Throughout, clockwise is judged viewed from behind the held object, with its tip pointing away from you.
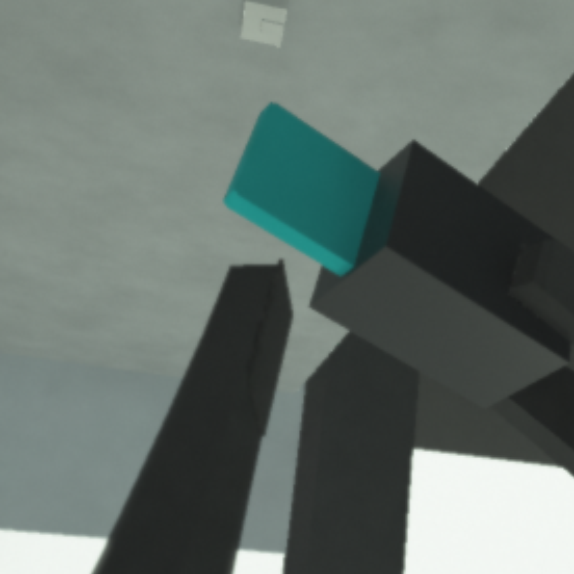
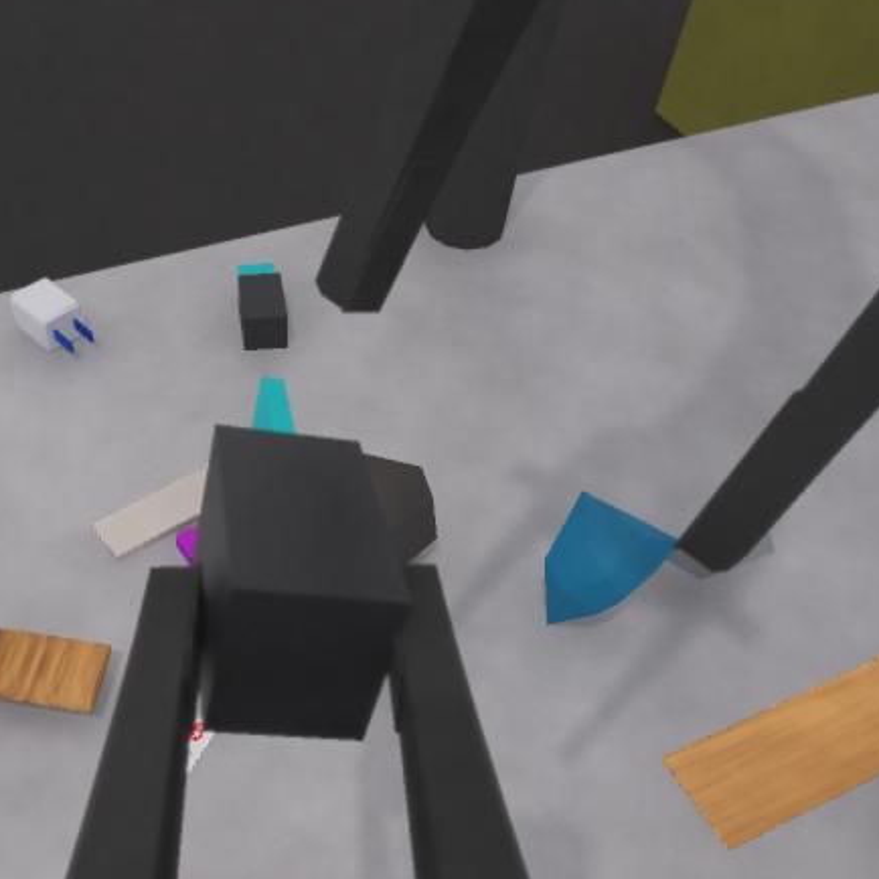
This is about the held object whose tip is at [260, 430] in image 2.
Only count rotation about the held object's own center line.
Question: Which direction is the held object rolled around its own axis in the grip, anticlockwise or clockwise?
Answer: Clockwise
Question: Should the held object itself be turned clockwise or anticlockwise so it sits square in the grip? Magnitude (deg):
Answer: 12° anticlockwise
